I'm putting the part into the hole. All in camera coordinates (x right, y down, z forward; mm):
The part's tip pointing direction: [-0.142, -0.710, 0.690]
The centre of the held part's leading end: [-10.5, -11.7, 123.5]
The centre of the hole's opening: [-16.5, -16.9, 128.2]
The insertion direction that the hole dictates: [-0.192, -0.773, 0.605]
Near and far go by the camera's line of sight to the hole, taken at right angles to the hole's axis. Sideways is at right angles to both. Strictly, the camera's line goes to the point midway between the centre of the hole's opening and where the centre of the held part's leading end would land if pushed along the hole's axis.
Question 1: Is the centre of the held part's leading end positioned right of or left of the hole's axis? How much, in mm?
right, 5 mm

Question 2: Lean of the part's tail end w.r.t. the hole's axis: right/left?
left

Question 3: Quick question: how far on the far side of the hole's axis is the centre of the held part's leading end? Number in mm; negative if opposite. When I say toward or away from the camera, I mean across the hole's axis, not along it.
0

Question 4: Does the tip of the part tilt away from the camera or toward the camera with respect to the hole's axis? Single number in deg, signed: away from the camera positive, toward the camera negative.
6
